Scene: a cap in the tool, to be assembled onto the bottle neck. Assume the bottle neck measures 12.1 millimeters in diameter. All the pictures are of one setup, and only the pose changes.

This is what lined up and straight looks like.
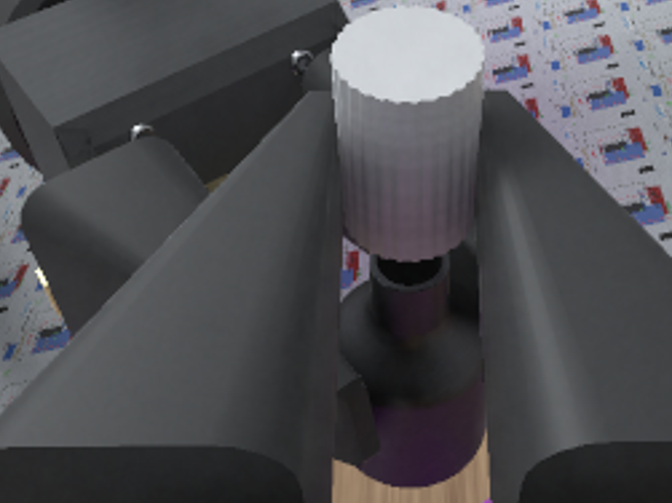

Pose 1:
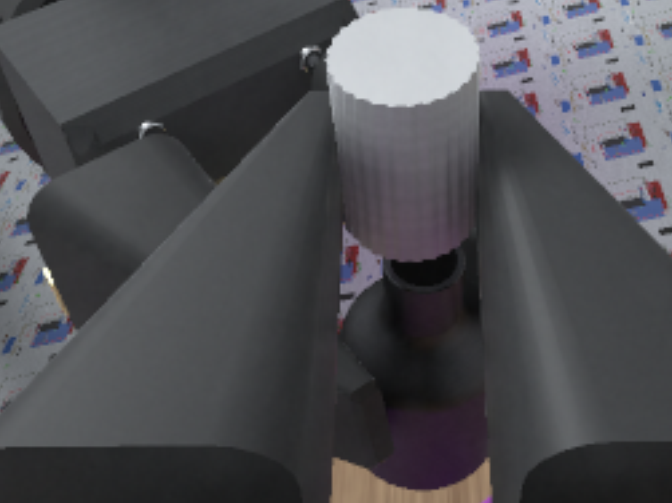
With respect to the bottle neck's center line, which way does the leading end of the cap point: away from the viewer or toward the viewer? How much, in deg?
Away, 0.7°
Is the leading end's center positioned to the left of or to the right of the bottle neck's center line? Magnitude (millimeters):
Left, 1.9 mm
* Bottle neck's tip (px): (424, 259)

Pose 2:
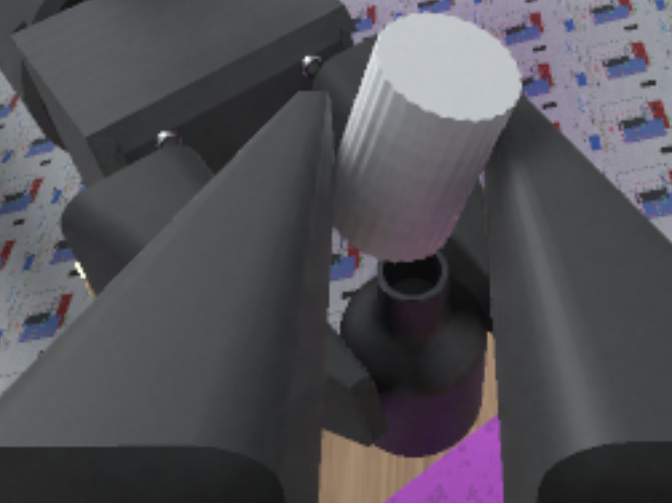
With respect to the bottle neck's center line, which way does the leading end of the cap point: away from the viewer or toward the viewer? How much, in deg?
Toward, 1.9°
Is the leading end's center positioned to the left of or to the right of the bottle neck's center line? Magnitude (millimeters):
Left, 3.2 mm
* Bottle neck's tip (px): (412, 269)

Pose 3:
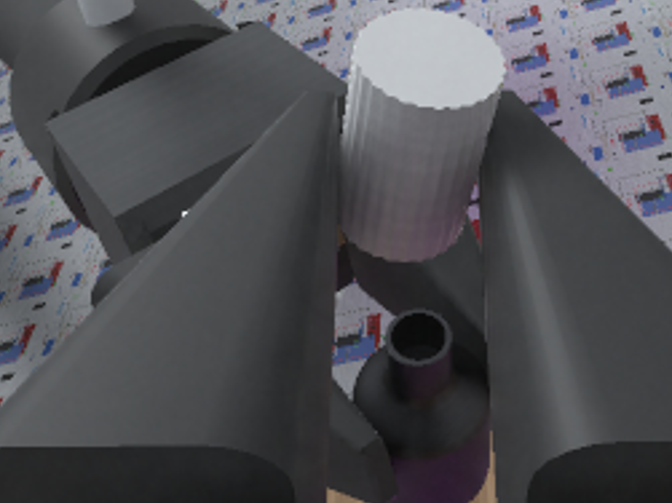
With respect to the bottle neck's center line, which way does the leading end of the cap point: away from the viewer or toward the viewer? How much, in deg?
Away, 0.6°
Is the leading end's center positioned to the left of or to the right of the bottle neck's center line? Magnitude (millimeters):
Left, 1.8 mm
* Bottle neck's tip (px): (418, 336)

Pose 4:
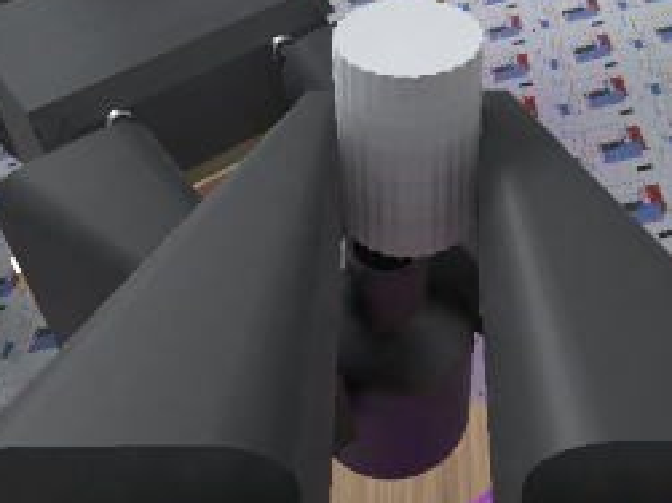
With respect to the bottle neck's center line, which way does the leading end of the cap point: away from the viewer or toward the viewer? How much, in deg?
Toward, 6.8°
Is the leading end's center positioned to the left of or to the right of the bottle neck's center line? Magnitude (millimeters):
Right, 3.3 mm
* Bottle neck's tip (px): (386, 244)

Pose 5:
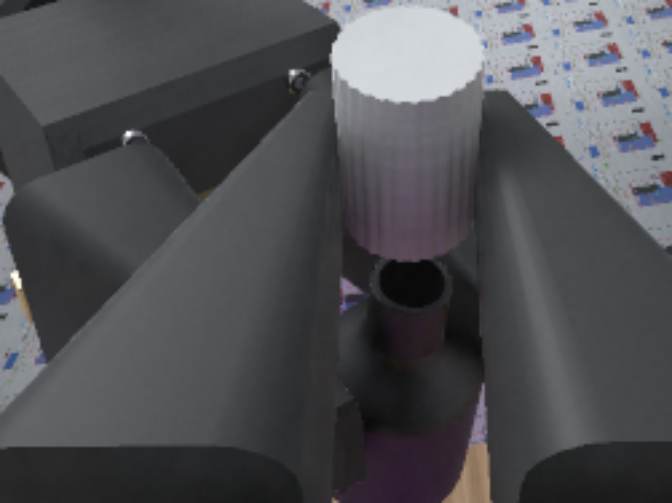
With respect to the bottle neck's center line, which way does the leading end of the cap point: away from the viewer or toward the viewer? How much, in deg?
Away, 3.3°
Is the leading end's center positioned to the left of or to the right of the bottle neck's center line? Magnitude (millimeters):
Left, 1.8 mm
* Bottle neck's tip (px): (411, 280)

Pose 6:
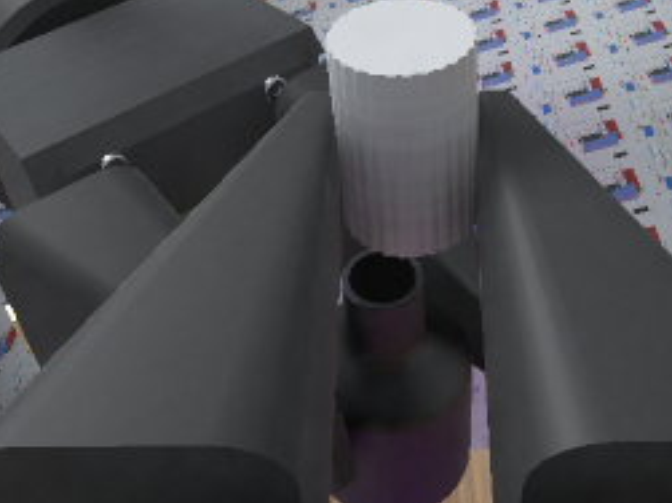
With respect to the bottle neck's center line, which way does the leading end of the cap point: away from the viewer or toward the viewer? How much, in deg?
Toward, 4.2°
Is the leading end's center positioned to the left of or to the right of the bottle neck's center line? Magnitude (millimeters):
Right, 4.6 mm
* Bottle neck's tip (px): (382, 276)

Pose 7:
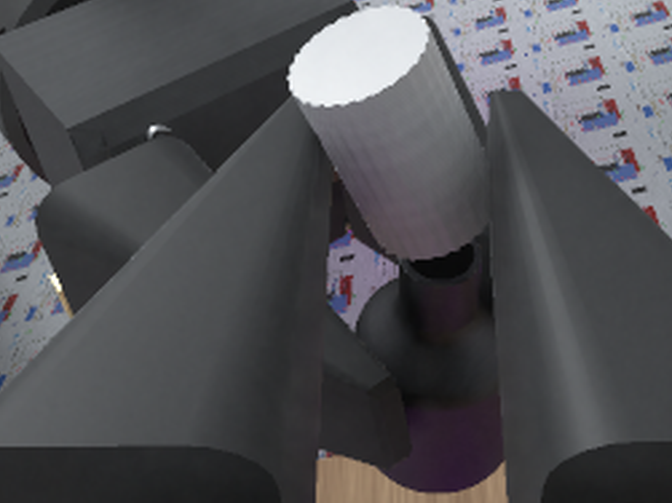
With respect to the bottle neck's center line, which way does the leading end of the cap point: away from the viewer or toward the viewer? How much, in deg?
0.0°
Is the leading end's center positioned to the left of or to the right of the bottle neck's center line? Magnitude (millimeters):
Left, 0.9 mm
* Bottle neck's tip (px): (440, 253)
